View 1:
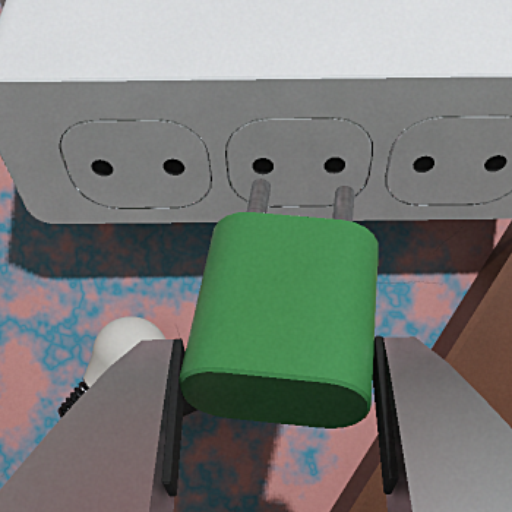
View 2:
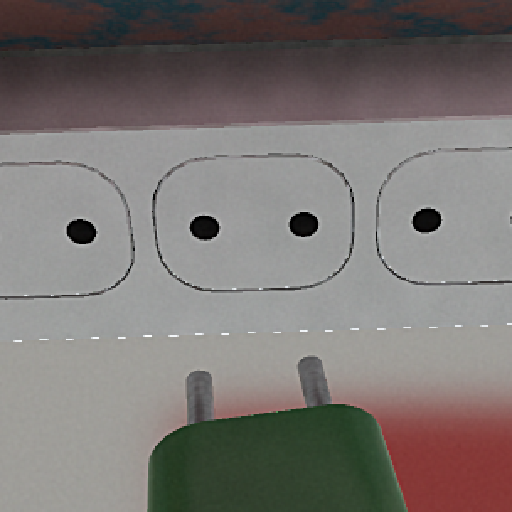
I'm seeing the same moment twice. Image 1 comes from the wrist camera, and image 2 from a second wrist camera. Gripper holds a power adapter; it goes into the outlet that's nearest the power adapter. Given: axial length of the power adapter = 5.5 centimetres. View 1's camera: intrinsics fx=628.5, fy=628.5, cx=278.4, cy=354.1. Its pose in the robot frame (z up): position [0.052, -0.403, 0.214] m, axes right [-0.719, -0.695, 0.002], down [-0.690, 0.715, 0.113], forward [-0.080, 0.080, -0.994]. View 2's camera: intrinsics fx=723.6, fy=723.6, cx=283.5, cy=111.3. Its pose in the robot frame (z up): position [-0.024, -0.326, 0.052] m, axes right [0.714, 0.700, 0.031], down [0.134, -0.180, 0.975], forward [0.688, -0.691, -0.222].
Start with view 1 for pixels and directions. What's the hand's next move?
Swing the power adapter's back end 7° to the right, pivoting on its tip. Move the power adapter 0.9 mm to the left and 14.3 mm away from the viewer. Then slide it straight in.
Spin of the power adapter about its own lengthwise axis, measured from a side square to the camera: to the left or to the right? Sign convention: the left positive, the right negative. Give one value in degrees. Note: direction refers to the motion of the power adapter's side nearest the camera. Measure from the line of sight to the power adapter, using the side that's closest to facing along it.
4
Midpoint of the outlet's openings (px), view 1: (298, 165)
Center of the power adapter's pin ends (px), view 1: (303, 187)
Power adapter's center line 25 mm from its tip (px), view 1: (291, 273)
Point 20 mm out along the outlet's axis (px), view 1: (300, 222)
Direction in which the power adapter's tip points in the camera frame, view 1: [0.12, -0.85, 0.52]
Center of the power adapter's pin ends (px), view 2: (254, 370)
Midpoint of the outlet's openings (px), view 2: (254, 226)
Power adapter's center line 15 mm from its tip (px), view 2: (265, 443)
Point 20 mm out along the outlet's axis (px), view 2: (251, 293)
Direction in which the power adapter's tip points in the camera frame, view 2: [-0.14, -0.42, 0.90]
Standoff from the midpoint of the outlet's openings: 22.6 mm
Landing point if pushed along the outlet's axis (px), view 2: (256, 286)
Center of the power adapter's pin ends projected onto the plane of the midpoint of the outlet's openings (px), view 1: (300, 121)
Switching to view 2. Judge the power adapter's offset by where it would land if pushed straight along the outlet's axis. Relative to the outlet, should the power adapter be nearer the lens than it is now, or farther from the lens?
Nearer
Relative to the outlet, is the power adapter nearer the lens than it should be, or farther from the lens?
Farther
